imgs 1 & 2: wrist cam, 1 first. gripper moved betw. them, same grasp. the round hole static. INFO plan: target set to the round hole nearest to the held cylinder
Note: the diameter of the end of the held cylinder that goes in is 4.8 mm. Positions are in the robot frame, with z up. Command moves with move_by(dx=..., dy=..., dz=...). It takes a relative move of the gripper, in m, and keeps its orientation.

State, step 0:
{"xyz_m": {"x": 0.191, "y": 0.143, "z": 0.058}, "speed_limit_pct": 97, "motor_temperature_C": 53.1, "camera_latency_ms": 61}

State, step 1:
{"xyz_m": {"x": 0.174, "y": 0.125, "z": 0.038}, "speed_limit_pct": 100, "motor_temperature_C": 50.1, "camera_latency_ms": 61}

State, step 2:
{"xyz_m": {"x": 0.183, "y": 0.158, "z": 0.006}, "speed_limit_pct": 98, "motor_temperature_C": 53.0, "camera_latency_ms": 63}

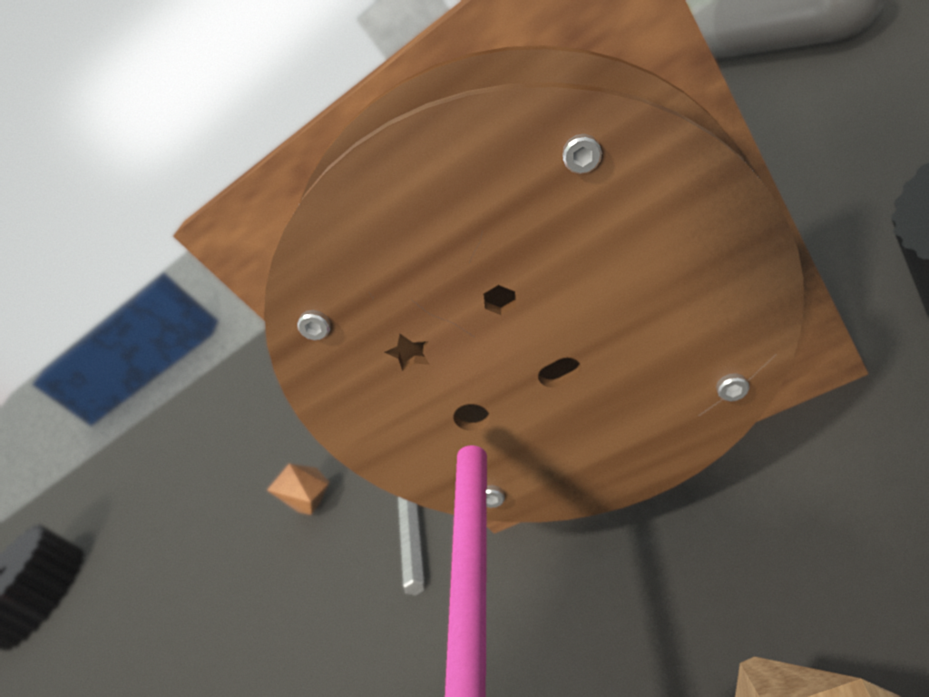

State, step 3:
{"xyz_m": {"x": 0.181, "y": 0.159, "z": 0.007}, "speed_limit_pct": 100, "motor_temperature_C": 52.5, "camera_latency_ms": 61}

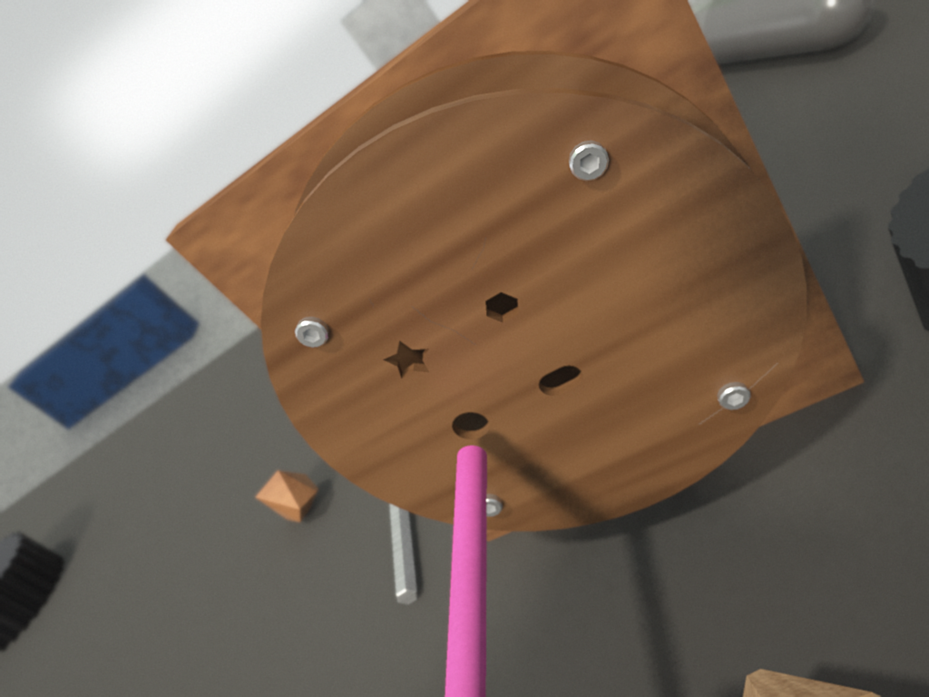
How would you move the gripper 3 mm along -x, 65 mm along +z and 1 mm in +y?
move_by(dx=-0.003, dy=0.001, dz=0.065)
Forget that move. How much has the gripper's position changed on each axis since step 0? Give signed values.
{"x": -0.010, "y": 0.016, "z": -0.051}
